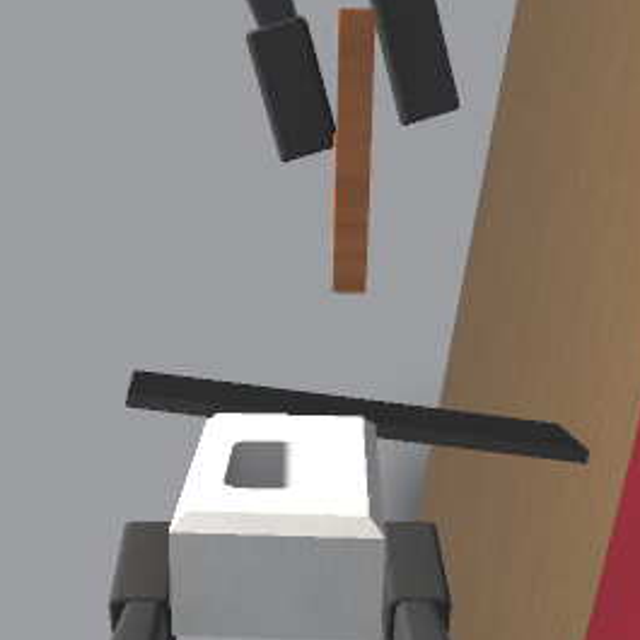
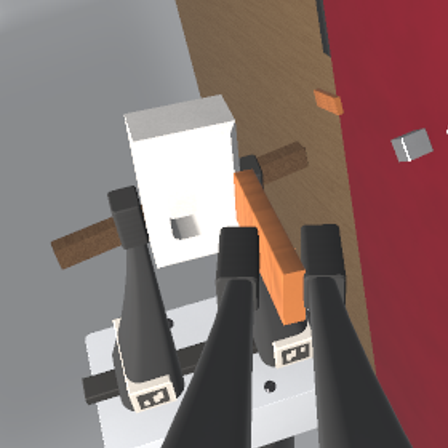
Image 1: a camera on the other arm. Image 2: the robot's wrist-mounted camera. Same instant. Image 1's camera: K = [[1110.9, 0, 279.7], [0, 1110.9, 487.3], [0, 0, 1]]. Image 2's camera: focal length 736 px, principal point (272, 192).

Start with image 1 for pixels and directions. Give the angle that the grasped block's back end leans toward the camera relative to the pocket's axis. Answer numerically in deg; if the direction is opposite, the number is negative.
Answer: -0.3
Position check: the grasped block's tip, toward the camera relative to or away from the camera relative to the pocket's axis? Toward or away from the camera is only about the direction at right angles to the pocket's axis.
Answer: Away
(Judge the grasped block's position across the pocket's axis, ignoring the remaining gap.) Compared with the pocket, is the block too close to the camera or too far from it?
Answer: Too far
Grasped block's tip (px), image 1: (349, 283)
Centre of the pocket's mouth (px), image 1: (262, 463)
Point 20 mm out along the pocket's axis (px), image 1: (262, 336)
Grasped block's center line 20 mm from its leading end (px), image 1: (353, 154)
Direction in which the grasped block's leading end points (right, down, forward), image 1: [-0.01, 0.93, 0.37]
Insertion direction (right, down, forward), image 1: [-0.01, 0.93, 0.37]
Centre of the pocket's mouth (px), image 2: (186, 211)
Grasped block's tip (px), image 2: (244, 194)
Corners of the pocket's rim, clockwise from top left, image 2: (164, 187), (199, 179), (206, 233), (173, 241)
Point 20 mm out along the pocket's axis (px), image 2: (201, 253)
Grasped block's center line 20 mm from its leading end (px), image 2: (266, 241)
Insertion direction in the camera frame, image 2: [-0.31, -0.56, 0.77]
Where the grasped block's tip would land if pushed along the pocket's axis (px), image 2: (221, 147)
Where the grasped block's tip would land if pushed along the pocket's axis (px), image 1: (344, 424)
